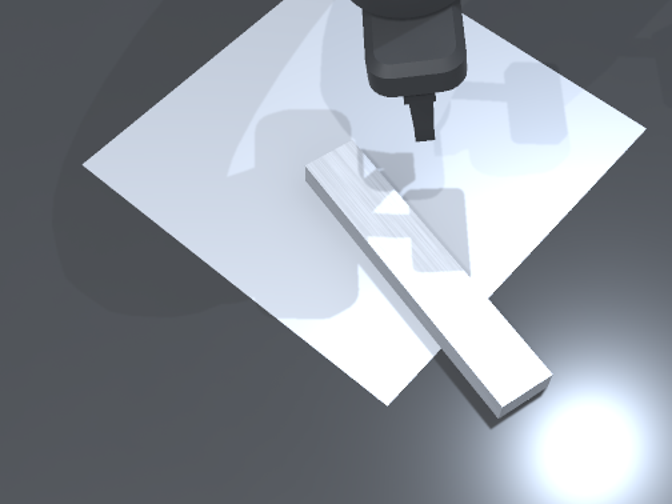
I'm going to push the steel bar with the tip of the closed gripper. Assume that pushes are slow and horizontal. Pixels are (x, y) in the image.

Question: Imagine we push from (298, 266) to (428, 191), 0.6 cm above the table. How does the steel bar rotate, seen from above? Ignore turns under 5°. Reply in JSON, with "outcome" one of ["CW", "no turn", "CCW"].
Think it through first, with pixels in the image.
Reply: In the image, it goes mostly right.
The center of mass is at (421, 271).
The push's line passes above the center of mass.
Pushing right, above the center of mass, turns it clockwise.
Answer: {"outcome": "CW"}
